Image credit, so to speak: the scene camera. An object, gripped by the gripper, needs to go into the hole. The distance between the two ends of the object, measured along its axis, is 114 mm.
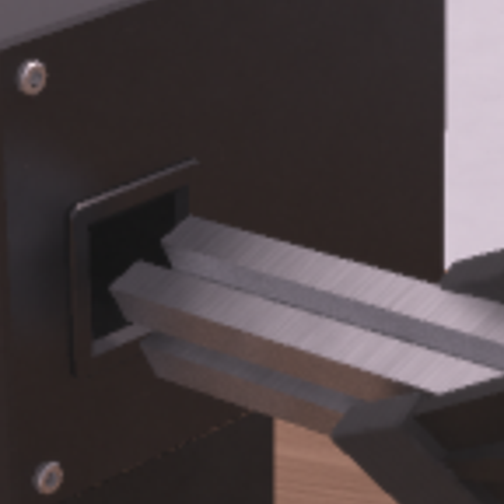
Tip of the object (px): (173, 295)
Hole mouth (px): (140, 269)
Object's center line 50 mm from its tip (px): (432, 378)
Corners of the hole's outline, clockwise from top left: (95, 230), (181, 195), (184, 307), (99, 344)
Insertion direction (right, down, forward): [-0.73, -0.24, 0.64]
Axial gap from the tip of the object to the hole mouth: 8.3 mm
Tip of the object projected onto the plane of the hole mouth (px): (127, 279)
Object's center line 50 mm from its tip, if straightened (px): (477, 403)
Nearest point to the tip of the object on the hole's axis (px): (186, 285)
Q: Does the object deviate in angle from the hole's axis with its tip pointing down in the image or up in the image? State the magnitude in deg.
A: Down, 1°
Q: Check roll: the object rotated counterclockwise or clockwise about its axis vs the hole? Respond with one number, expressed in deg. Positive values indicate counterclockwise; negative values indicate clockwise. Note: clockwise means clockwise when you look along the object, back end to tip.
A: 23
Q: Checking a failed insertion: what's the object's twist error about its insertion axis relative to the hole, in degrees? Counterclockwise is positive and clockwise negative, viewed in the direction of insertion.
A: 23°
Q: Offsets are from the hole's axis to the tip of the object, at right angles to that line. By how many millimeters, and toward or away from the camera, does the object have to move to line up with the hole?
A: 1.9 mm away from the camera.
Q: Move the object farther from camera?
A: Yes
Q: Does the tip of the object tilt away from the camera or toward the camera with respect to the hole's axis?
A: Away
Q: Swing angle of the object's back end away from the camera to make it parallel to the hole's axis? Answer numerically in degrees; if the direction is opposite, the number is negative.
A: 11
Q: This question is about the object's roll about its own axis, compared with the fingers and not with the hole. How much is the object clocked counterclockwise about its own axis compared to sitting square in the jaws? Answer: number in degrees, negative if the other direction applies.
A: -8
